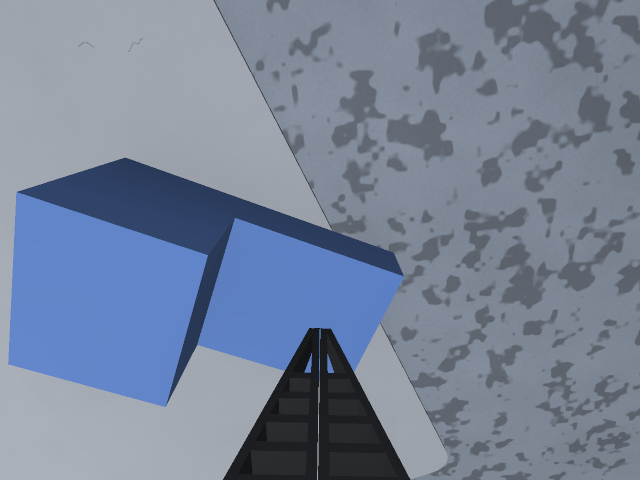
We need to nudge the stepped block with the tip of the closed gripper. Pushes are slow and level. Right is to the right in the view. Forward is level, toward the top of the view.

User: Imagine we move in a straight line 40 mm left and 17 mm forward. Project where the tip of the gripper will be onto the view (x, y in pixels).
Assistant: (180, 287)

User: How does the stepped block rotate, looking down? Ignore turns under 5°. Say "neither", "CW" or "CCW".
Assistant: neither
